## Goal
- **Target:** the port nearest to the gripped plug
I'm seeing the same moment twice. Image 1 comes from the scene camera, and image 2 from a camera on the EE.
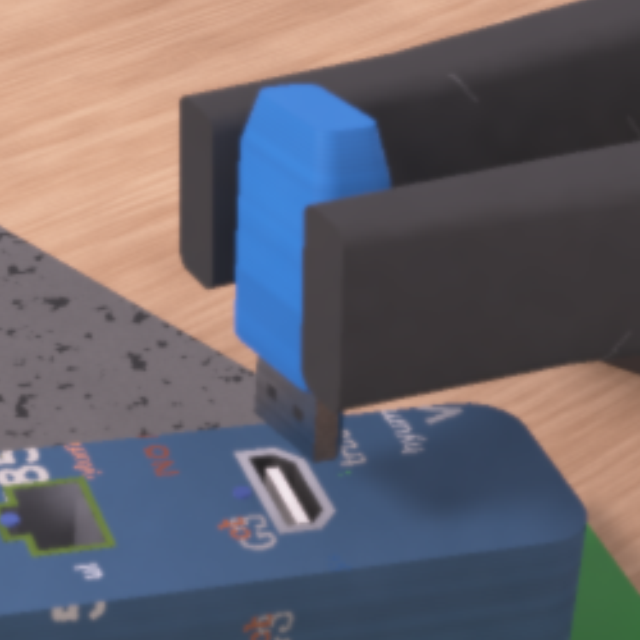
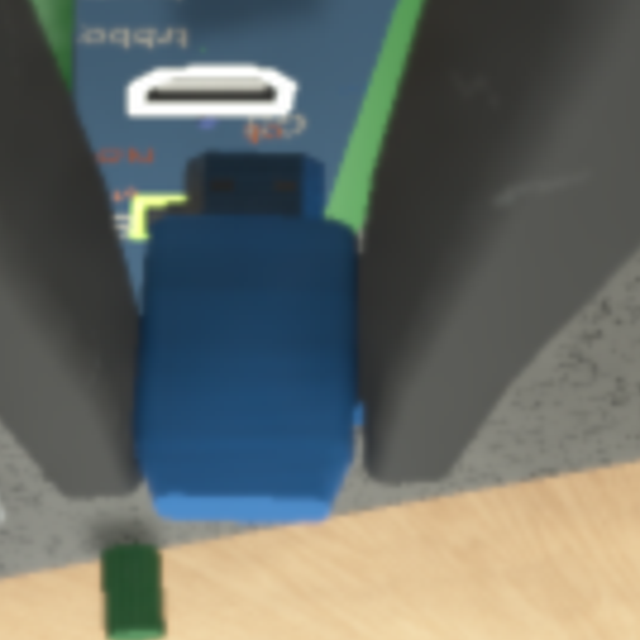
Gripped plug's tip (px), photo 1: x=302, y=436
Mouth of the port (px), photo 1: x=288, y=488
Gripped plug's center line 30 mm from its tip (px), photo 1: x=314, y=171
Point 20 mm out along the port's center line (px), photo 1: x=302, y=329
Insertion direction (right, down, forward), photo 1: [-0.12, 0.90, 0.41]
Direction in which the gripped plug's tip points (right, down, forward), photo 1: [-0.07, 0.95, 0.30]
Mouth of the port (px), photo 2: x=212, y=91
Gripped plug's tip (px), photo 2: x=255, y=162
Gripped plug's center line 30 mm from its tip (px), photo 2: x=244, y=436
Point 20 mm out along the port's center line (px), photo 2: x=228, y=255
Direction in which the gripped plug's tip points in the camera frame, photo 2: [0.04, -0.96, 0.28]
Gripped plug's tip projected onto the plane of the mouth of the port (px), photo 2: x=247, y=92
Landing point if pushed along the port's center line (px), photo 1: x=295, y=506
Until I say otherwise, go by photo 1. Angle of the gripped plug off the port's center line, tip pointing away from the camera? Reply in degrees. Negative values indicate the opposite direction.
-7
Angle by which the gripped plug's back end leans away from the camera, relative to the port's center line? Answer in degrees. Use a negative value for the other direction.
7
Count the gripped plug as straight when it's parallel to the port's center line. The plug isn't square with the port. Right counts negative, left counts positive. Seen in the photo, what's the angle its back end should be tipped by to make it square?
-3°
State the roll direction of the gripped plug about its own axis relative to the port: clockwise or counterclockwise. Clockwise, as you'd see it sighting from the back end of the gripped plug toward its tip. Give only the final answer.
Counterclockwise
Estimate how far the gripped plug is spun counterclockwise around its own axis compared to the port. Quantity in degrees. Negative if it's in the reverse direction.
8
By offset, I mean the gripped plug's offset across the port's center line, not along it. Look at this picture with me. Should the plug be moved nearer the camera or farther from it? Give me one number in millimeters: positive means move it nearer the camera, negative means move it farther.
-4 mm
